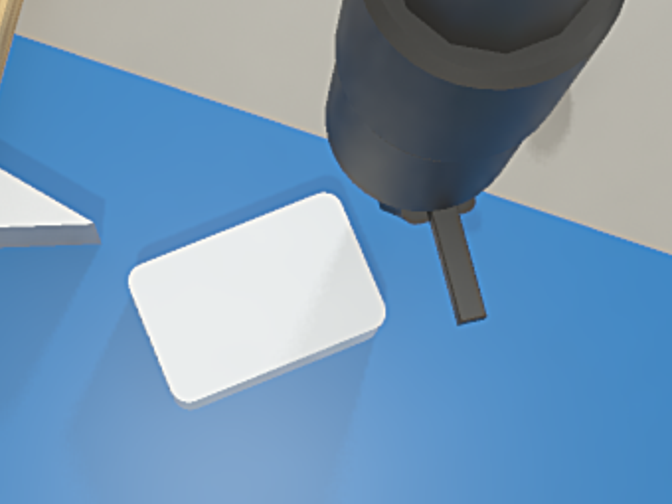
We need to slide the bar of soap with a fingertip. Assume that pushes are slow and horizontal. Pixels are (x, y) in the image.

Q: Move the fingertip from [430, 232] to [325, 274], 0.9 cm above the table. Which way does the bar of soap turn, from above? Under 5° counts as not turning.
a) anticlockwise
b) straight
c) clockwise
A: b
